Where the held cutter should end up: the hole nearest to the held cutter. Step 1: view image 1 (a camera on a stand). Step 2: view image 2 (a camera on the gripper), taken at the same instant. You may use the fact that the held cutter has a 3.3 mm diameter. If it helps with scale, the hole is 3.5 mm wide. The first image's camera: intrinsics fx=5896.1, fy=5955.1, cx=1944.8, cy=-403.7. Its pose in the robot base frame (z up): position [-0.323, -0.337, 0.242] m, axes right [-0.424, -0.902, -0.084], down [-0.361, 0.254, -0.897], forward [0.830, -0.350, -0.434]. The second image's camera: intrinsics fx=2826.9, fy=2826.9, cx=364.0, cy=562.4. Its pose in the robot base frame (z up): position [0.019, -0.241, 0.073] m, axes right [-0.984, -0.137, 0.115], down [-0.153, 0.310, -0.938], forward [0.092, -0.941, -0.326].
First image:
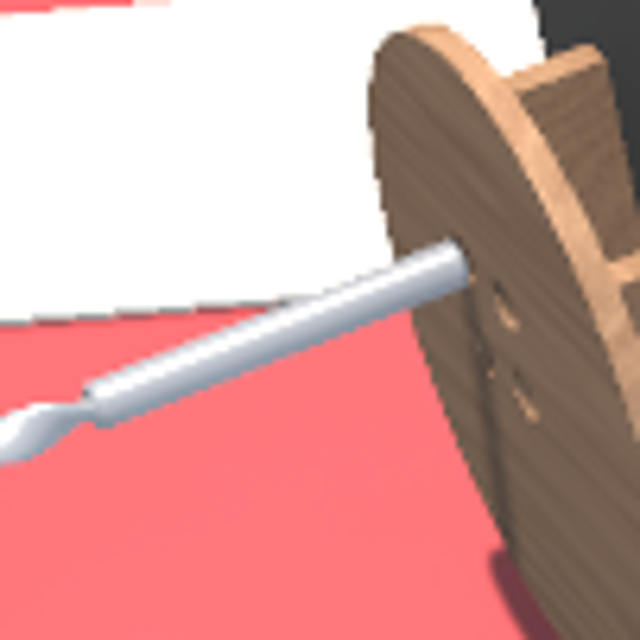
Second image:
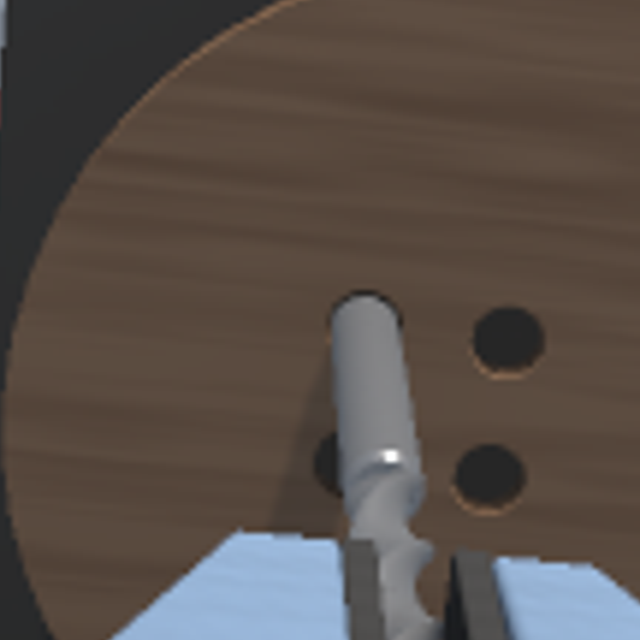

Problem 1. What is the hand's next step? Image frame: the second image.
It's lined up and straight, so push it straight in.

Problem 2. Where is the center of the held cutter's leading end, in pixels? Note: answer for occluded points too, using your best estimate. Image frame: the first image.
(461, 261)

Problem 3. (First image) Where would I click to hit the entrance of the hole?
(463, 261)

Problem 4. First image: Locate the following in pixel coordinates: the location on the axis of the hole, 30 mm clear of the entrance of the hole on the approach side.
(30, 431)

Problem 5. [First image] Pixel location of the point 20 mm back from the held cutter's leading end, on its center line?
(176, 374)

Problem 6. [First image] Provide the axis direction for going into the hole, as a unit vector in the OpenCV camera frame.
[0.82, -0.31, 0.48]

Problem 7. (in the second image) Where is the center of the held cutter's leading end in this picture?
(364, 328)

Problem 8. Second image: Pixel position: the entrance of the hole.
(364, 327)

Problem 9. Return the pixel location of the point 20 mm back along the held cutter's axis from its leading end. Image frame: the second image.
(378, 448)

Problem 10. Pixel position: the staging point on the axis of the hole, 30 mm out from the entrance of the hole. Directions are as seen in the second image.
(388, 521)

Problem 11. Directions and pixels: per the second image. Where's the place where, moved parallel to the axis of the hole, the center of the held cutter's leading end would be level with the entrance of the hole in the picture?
(364, 327)

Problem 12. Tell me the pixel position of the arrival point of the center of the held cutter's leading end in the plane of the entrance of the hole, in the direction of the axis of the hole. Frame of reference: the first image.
(463, 260)

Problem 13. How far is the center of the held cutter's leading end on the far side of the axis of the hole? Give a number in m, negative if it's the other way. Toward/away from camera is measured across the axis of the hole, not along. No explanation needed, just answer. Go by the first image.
0.0000
